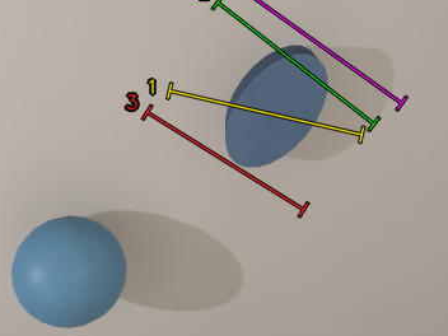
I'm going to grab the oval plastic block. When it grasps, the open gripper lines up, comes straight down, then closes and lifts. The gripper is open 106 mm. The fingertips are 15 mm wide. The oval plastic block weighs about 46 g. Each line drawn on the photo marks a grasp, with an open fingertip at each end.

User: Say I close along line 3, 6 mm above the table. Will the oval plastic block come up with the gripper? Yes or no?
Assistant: No
